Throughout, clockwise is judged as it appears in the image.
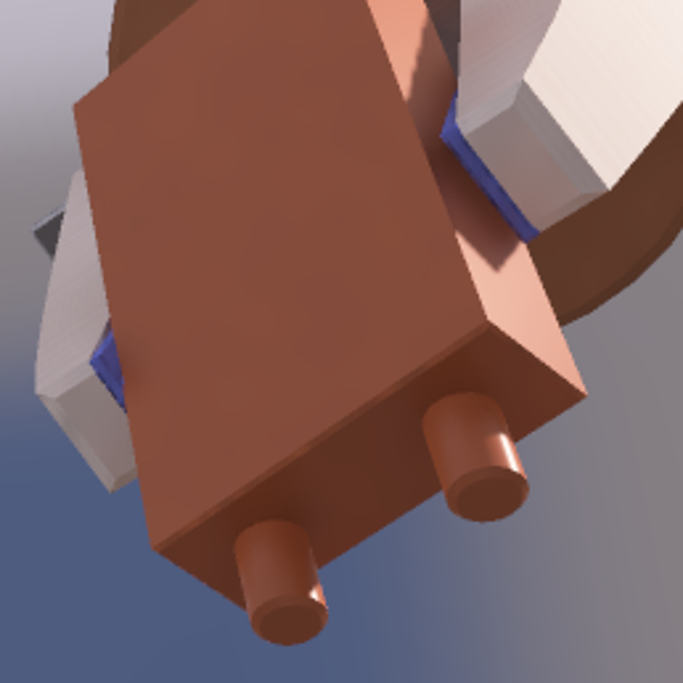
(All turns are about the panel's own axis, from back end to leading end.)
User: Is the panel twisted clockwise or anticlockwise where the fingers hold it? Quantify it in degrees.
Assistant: anticlockwise, 6°
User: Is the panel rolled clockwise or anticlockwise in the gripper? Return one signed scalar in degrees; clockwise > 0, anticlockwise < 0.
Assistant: -6
